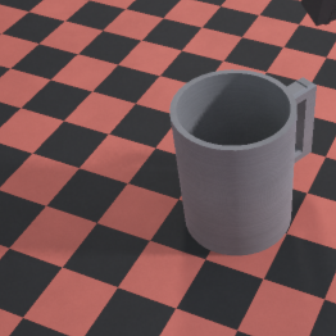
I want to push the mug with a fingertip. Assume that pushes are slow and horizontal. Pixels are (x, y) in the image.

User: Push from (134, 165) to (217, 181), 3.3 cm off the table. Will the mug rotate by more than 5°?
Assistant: Yes.
